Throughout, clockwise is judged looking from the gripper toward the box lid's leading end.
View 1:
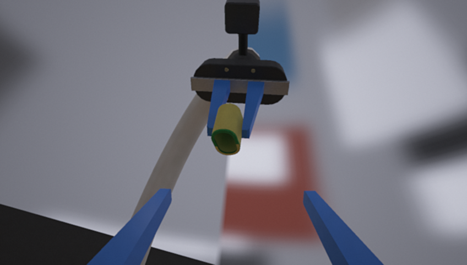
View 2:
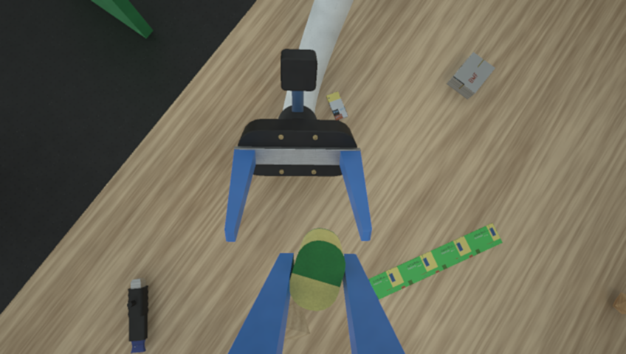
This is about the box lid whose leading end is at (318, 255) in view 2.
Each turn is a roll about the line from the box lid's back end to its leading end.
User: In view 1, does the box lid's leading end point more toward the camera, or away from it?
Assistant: Toward

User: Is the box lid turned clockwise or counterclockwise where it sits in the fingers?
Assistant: Clockwise

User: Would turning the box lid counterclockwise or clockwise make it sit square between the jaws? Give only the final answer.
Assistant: Counterclockwise
